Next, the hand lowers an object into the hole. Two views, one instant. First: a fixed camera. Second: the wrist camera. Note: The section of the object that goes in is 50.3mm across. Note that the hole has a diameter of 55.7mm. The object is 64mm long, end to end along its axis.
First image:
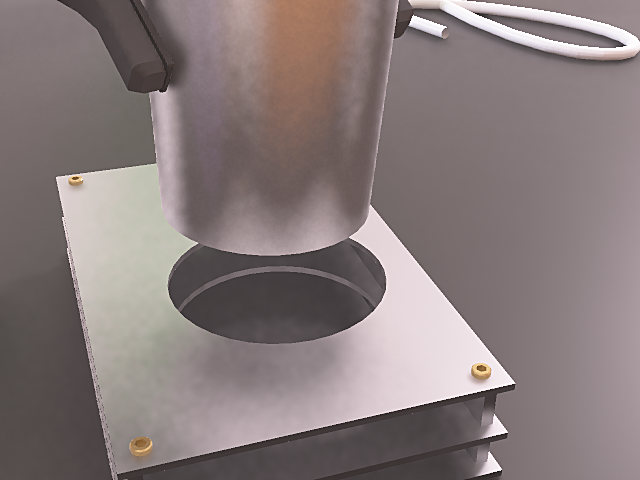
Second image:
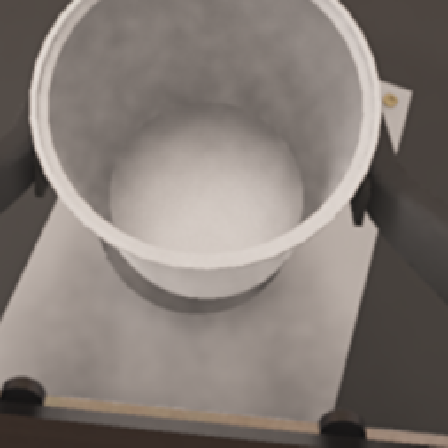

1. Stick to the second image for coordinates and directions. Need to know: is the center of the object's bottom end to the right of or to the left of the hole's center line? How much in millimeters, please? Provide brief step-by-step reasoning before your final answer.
Bottom at [205, 192], hole at [196, 207]
Gap along the axis ≈ 21.6 mm
Pushed straight in, it lands at [203, 213]
Its miss has a component of 6.5 px to the right
Scale that way ≈ 3.59 px/mm
Offset = 6.5 / 3.59 = 1.8 mm
So: Right, 1.8 mm

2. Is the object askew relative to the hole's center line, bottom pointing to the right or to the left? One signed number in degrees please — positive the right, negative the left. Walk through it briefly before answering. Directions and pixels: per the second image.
Bottom at [205, 192]
50 mm back along its center line: [204, 118]
If it were straight, that would be at [214, 120]
The difference has a component of 10.0 px to the left
At about 5.27 px/mm, that's 10.0 / 5.27 = 1.9 mm
Its top leans asin(1.9 / 50) = 2° that way, so its bottom points to the right
So: +2

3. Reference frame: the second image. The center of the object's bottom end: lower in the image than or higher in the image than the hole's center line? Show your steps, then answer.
Bottom at [205, 192], hole at [196, 207]
Gap along the axis ≈ 21.6 mm
Pushed straight in, it lands at [203, 213]
Its miss has a component of 6.2 px toward the bottom of the picture
Scale that way ≈ 3.6 px/mm
Offset = 6.2 / 3.6 = 1.7 mm
So: Lower

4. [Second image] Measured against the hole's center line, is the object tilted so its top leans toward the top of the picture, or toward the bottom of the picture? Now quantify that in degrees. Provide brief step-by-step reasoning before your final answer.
Bottom at [205, 192]
50 mm back along its center line: [204, 118]
If it were straight, that would be at [214, 120]
The difference has a component of 1.9 px toward the top of the picture
At about 4.96 px/mm, that's 1.9 / 4.96 = 0.4 mm
Its top leans asin(0.4 / 50) = 0° that way
So: 0 deg
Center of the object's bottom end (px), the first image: [266, 202]
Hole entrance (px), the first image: [277, 277]
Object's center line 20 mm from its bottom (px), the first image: [267, 126]
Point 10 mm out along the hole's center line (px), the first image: [277, 244]
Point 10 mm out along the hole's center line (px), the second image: [197, 197]
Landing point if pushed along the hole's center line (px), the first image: [267, 277]

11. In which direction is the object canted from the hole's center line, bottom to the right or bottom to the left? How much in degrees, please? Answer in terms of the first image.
Left, 2 deg

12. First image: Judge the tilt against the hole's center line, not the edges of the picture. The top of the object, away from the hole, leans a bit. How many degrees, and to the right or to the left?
2° to the right
